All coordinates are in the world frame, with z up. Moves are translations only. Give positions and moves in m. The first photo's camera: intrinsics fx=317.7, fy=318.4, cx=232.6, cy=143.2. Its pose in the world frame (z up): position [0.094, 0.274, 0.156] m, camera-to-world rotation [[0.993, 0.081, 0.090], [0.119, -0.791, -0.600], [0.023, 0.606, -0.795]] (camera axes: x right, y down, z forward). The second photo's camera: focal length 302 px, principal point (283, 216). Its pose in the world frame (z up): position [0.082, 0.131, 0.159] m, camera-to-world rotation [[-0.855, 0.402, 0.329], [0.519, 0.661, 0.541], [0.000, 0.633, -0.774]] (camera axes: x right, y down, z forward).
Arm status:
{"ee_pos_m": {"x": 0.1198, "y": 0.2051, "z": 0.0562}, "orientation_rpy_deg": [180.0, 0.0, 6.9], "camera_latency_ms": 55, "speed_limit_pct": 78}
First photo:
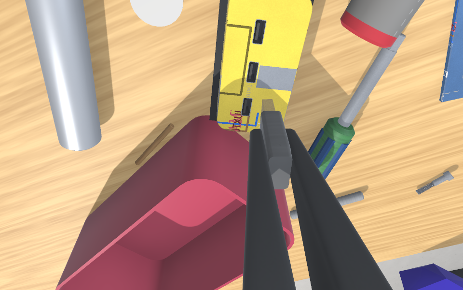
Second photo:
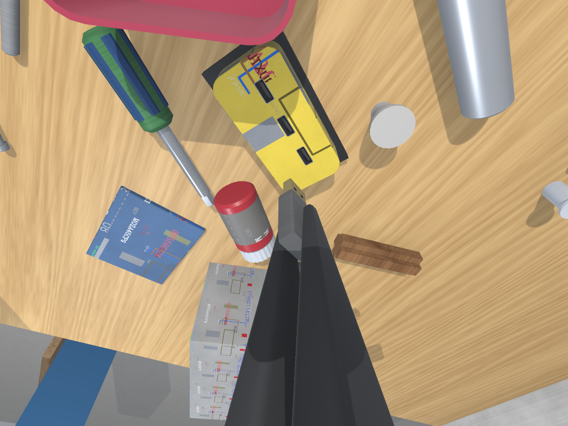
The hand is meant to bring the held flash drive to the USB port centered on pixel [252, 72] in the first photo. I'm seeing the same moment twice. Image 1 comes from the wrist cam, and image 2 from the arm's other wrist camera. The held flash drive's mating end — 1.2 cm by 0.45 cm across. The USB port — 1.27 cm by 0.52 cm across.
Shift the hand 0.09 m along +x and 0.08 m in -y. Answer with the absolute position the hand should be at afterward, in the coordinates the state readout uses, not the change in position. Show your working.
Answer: Now at {"x": 0.1198, "y": 0.2051, "z": 0.0562}
Move by {"x": 0.0900, "y": -0.0800, "z": 0.0000}
x: 0.1198 + 0.0900 = 0.2098
y: 0.2051 - 0.0800 = 0.1251
z: 0.0562 + 0.0000 = 0.0562
Answer: {"x": 0.2098, "y": 0.1251, "z": 0.0562}
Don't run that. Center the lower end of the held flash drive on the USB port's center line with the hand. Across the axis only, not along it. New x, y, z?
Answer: {"x": 0.1190, "y": 0.1968, "z": 0.0562}
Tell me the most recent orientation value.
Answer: [180.0, 0.0, 6.9]
